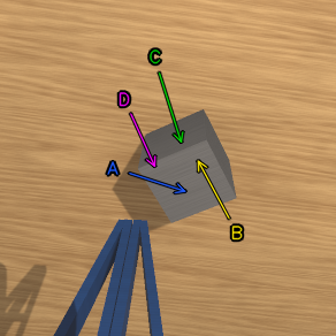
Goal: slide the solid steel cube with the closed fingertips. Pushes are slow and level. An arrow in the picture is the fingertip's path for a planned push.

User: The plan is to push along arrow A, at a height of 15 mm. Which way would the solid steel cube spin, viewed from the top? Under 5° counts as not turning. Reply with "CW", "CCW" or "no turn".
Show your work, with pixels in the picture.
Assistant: The push goes from [129, 173] to [184, 191].
In the picture, it goes mostly right.
The center of mass is at [188, 164].
The push's line passes below the center of mass.
Pushing right, below the center of mass, turns it counterclockwise.
Answer: CCW
